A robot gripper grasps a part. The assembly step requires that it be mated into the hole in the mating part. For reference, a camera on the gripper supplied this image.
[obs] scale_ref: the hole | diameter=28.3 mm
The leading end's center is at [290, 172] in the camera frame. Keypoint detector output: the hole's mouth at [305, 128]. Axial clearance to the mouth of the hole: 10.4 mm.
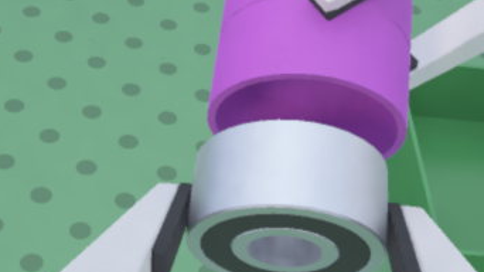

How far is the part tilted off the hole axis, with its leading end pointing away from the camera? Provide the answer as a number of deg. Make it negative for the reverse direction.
3

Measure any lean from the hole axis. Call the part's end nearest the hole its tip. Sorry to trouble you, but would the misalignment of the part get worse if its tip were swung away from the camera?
Yes

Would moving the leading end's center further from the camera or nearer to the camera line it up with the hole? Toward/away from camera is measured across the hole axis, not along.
Further

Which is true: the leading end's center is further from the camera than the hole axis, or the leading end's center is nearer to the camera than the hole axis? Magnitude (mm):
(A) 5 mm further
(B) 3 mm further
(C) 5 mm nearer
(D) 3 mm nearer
C

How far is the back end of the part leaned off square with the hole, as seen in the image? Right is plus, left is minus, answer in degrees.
2°

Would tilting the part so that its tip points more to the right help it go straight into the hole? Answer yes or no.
yes
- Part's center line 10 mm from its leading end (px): [285, 234]
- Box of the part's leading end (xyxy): [195, 120, 387, 215]
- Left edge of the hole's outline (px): [215, 120]
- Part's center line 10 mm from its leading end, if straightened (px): [283, 236]
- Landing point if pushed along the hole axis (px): [297, 110]
